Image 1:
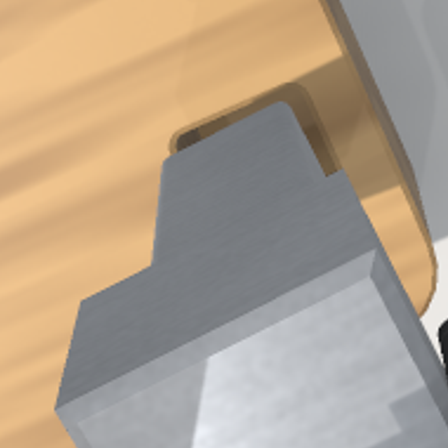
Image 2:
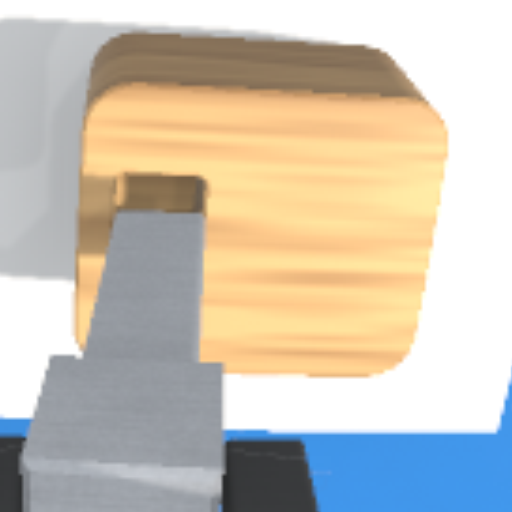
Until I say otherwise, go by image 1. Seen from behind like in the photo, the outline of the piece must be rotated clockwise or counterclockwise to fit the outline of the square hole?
clockwise

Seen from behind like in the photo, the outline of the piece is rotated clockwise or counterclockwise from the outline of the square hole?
counterclockwise

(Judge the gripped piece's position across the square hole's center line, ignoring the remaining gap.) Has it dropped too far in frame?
No

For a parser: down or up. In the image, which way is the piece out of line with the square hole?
up

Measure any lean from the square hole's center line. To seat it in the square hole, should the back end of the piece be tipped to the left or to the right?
left
